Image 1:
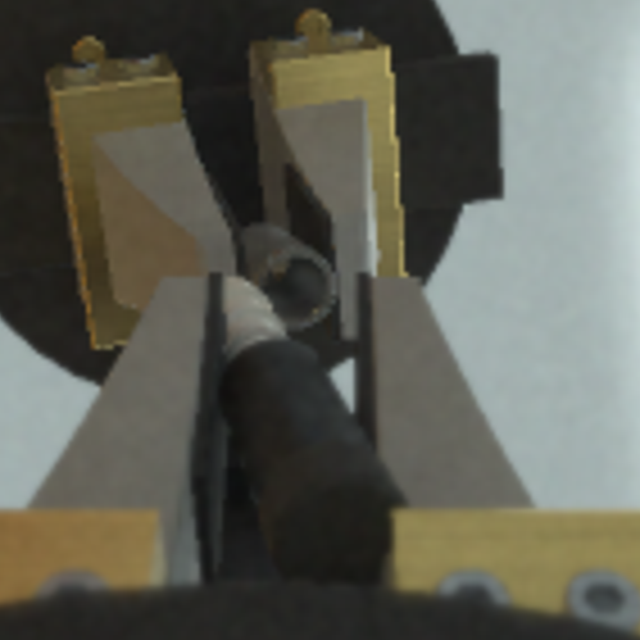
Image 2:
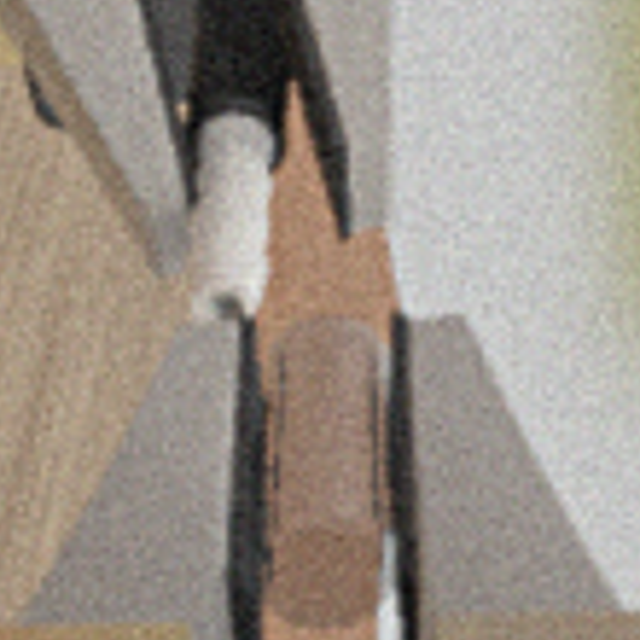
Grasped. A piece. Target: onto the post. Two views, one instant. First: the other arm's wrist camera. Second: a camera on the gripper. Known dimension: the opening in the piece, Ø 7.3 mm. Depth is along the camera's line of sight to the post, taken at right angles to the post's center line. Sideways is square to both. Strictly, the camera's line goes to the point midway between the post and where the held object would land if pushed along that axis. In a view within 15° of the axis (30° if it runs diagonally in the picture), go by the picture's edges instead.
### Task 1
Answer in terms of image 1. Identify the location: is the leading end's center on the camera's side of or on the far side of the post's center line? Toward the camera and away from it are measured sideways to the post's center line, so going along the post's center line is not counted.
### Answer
Far side

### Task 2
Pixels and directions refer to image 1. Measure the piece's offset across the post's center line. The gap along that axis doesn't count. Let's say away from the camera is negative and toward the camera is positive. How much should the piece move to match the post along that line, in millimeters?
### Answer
+6.9 mm

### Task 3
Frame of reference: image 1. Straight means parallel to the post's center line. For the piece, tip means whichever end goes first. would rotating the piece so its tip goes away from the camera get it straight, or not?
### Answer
yes

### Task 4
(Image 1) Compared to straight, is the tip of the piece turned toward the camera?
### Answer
Yes
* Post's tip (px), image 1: (231, 301)
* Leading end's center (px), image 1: (295, 288)
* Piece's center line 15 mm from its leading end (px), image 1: (274, 270)
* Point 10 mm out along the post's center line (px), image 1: (218, 272)
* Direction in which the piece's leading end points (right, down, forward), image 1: [0.20, 0.16, -0.97]
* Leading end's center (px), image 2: (328, 365)
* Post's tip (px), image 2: (223, 308)
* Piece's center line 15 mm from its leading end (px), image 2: (326, 480)
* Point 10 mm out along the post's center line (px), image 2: (217, 389)
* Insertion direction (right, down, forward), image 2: [-0.02, -0.66, 0.75]
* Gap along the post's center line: 12.1 mm
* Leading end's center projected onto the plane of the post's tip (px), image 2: (328, 267)
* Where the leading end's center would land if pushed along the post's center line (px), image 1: (318, 324)

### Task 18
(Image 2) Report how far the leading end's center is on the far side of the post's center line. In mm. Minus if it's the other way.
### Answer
-4.7

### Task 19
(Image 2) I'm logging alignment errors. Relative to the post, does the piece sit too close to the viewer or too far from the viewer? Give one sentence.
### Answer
It sits too close to the viewer.
